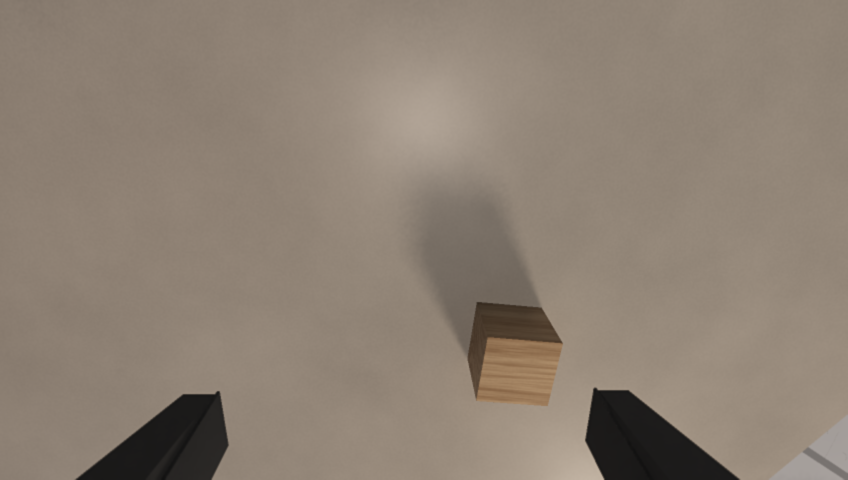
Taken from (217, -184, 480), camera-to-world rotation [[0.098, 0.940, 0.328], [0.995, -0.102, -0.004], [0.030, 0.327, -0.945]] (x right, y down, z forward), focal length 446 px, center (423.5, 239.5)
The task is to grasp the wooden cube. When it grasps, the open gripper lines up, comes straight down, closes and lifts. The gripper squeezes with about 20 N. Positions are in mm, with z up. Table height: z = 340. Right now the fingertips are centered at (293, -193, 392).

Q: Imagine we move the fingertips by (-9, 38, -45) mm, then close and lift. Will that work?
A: No.

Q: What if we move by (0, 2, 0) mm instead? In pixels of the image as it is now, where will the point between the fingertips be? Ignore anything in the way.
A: (415, 415)

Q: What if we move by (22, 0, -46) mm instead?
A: (416, 375)

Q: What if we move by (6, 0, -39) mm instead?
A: (411, 349)

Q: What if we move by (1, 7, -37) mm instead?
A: (432, 335)
